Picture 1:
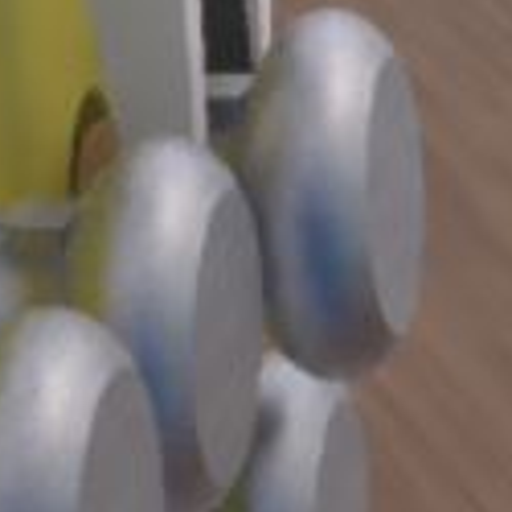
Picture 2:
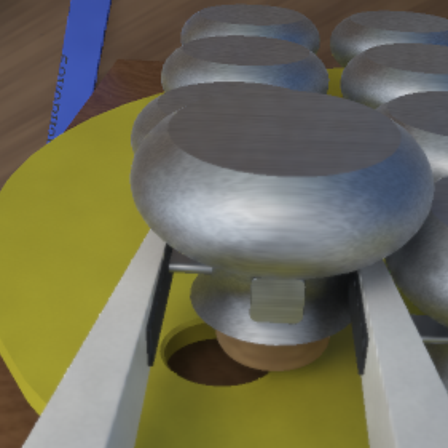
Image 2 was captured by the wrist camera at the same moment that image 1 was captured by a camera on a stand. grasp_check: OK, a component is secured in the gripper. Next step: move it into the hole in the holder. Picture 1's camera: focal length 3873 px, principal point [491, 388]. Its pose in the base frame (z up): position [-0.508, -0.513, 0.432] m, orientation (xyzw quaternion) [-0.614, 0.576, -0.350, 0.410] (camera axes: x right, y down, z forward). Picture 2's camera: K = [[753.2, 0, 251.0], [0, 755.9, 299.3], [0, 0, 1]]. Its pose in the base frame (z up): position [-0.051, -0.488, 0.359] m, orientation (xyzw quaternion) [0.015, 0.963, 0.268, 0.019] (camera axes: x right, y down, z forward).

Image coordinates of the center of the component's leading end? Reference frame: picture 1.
[97, 202]
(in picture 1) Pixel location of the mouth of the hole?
[94, 171]
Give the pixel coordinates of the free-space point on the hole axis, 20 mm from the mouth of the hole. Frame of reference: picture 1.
[241, 175]
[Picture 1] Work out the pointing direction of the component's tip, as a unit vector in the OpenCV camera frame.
[-0.98, 0.01, 0.18]
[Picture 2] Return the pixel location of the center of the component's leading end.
[272, 336]
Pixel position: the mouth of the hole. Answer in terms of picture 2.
[221, 348]
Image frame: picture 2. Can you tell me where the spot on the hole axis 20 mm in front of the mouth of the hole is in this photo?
[223, 251]
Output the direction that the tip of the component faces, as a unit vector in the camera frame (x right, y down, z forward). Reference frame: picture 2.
[-0.03, 0.83, 0.56]
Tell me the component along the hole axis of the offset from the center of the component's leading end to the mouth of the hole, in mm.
2.9 mm
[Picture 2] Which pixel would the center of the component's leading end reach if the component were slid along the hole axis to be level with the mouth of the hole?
[271, 349]
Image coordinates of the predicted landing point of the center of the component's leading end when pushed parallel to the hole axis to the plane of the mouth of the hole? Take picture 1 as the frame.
[75, 201]
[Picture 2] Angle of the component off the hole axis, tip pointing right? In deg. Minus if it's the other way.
0
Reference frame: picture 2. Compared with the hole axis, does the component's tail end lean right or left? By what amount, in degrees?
0 deg
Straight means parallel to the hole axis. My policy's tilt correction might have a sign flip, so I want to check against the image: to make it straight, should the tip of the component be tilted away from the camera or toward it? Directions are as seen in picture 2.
The tip should be tilted toward the camera.
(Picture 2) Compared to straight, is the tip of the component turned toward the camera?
No
